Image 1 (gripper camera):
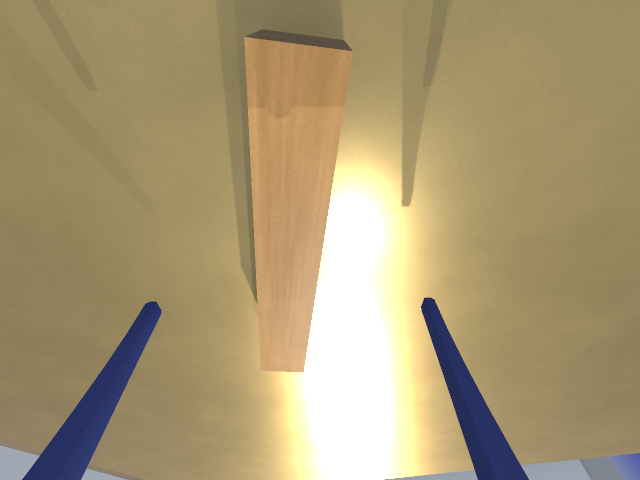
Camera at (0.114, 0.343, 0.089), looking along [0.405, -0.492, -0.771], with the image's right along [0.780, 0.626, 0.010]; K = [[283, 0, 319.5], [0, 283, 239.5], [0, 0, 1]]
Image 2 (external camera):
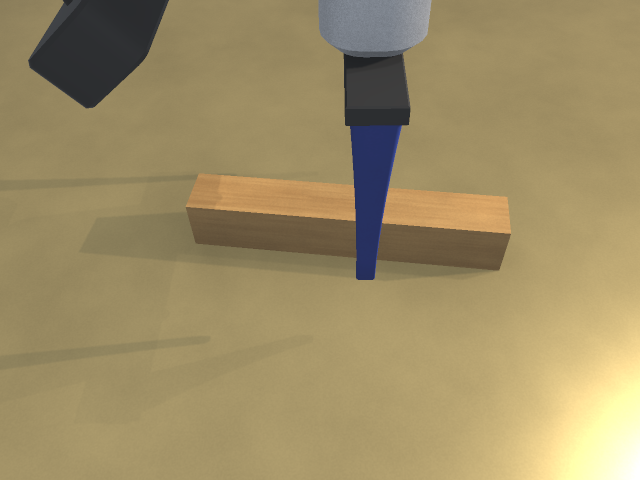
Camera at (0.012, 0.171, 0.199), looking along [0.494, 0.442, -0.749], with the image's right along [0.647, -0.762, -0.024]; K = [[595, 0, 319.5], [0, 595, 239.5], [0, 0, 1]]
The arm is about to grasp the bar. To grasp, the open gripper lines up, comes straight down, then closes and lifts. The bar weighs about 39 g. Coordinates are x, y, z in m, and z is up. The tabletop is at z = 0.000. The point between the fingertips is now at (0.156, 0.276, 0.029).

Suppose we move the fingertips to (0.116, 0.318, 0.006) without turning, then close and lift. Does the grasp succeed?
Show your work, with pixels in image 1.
Open fingertips: (101, 105) and (427, 101)
Their height above the table: 0.006 m
Way in: clear.
The fingers overlap it by 0.017 m from their tips.
Width at the pads: 0.021 m
Once gripped, the pads press on it head-on.
Weight: about 39 g
Center of mass: (289, 255), 0.052 m horizontally from the middle of where it's gripped
The pads can hold that.
Answer: Yes

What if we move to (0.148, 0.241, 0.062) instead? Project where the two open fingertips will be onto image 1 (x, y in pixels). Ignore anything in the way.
(43, 443) and (342, 439)

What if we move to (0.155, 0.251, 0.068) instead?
(62, 464) and (384, 459)

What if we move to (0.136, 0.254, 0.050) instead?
(31, 377) and (339, 372)

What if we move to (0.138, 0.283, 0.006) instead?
(143, 227) and (387, 223)

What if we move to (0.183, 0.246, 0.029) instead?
(198, 365) and (405, 362)
